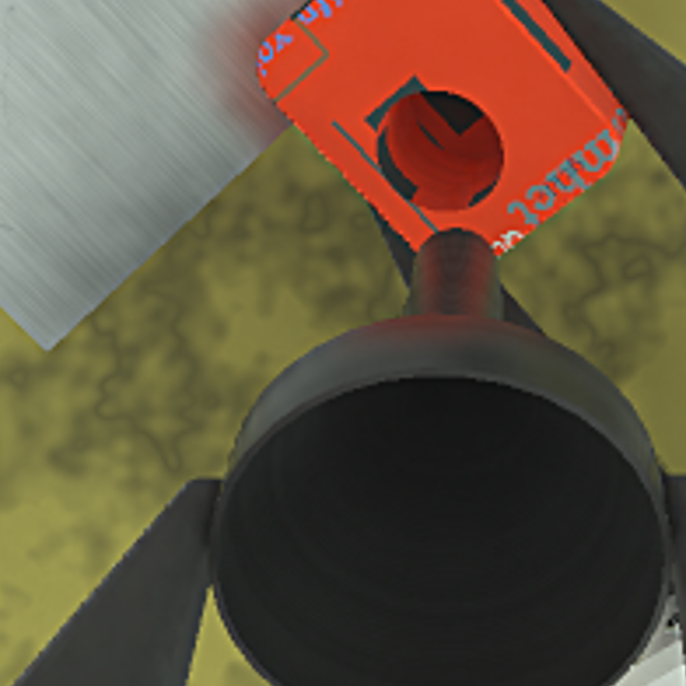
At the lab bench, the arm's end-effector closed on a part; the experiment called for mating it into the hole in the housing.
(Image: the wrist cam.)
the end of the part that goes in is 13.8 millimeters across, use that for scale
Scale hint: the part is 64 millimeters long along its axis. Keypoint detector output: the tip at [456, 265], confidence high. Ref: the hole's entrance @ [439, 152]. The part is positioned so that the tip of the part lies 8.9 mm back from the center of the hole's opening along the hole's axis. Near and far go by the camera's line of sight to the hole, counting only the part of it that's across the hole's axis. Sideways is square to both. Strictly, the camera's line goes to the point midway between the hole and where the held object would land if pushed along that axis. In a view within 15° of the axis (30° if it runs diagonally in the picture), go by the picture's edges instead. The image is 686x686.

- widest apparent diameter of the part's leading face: 83 px
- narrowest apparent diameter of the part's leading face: 74 px
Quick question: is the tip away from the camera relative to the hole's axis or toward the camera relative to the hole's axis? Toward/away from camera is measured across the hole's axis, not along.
away
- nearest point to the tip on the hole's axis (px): [422, 178]
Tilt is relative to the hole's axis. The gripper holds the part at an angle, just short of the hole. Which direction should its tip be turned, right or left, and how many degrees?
Right, 10 degrees
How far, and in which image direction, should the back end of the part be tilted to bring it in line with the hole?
10° to the left
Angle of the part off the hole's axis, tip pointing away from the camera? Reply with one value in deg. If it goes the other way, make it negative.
6
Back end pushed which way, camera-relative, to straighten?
Away from the camera.
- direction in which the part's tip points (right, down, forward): [-0.01, -0.40, 0.91]
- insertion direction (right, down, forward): [0.20, -0.40, 0.89]
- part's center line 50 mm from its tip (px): [445, 485]
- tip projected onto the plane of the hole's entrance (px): [471, 236]
